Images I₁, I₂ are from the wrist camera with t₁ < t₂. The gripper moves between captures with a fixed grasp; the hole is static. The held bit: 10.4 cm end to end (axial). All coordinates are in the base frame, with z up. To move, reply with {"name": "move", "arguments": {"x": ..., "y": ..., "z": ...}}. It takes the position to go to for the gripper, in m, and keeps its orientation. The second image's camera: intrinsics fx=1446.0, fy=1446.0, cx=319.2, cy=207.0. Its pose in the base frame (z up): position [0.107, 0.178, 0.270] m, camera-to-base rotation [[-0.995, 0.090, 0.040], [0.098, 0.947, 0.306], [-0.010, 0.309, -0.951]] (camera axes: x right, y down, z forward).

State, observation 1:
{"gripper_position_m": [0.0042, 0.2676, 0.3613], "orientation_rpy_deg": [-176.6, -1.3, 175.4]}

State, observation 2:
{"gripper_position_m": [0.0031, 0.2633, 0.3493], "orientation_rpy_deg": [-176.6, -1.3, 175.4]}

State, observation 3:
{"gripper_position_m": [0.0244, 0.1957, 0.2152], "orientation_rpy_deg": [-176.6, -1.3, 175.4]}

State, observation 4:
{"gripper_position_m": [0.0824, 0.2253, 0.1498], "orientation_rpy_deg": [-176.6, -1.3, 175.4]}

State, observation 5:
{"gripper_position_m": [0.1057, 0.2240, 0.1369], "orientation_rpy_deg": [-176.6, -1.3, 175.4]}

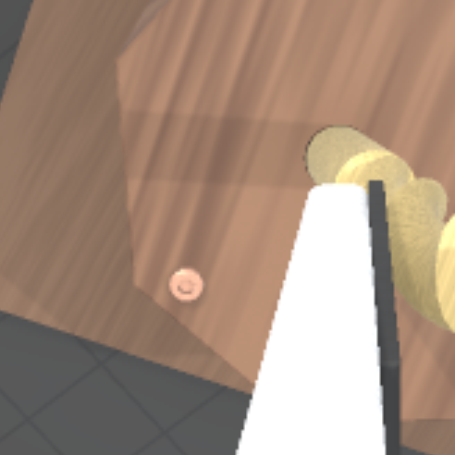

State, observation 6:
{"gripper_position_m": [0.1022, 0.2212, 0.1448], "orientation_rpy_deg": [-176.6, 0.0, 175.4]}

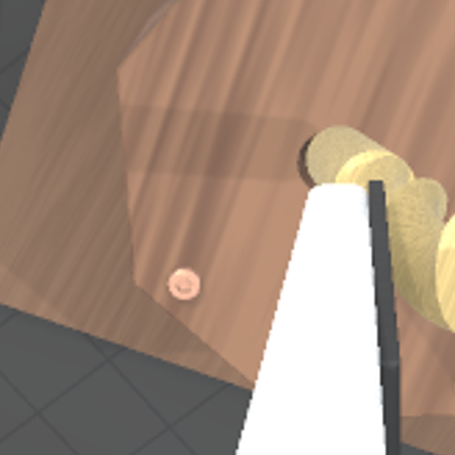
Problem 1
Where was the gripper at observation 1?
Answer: [0.0042, 0.2676, 0.3613]
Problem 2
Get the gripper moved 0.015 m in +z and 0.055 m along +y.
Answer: {"name": "move", "arguments": {"x": 0.1022, "y": 0.2762, "z": 0.1598}}
